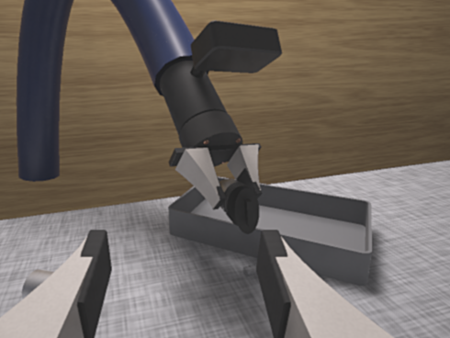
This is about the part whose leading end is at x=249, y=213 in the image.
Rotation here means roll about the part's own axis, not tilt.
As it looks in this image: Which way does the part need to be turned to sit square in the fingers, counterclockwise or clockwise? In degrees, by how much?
Clockwise, 5 degrees
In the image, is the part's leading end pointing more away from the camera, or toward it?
Toward
